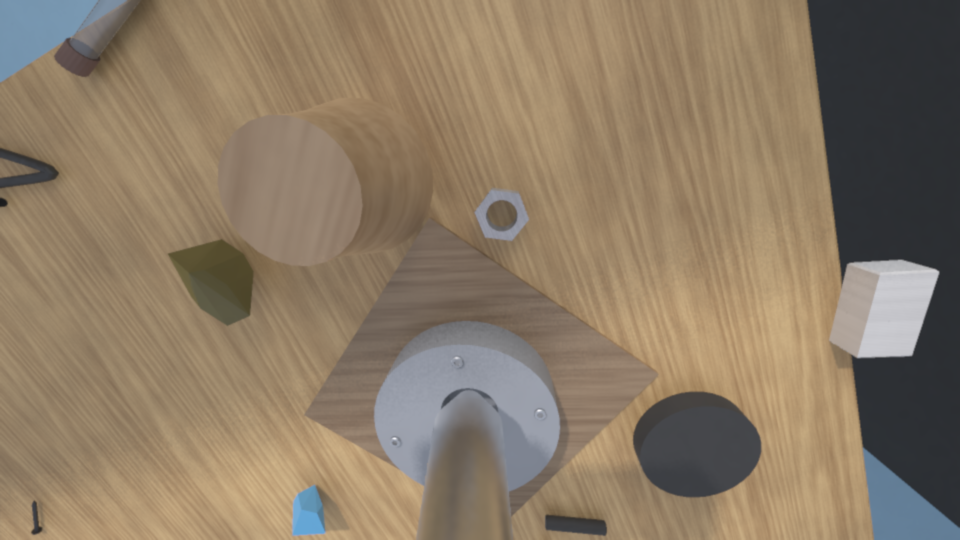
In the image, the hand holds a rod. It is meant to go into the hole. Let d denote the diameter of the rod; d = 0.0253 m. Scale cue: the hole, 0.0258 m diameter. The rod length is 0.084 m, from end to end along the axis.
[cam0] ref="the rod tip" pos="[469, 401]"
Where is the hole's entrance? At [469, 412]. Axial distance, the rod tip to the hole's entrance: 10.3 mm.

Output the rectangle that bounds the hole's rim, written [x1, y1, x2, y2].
[440, 388, 498, 436]
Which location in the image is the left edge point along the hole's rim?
[440, 408]
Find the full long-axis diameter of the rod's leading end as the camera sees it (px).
27
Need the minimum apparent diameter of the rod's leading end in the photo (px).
22
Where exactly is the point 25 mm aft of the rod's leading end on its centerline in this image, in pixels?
[467, 447]
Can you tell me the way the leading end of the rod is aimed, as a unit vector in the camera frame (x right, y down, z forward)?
[0.00, -0.33, 0.94]
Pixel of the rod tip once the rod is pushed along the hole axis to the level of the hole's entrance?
[471, 386]
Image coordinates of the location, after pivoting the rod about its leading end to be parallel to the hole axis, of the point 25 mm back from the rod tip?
[462, 447]
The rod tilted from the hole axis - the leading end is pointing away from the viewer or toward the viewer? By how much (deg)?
1° away
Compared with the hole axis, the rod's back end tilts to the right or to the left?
Right
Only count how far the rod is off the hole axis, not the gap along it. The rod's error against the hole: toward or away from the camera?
Toward
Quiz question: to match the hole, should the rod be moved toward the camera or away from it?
Away from it
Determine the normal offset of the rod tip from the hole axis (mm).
14
